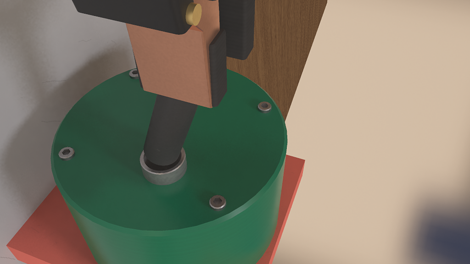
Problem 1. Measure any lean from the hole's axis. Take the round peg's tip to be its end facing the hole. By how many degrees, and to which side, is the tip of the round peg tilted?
16° to the left
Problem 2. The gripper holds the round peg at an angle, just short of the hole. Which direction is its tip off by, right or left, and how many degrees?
Left, 16 degrees
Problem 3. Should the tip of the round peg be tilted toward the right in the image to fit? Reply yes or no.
yes
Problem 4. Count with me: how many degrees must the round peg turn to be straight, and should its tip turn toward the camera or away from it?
11 degrees, toward the camera.
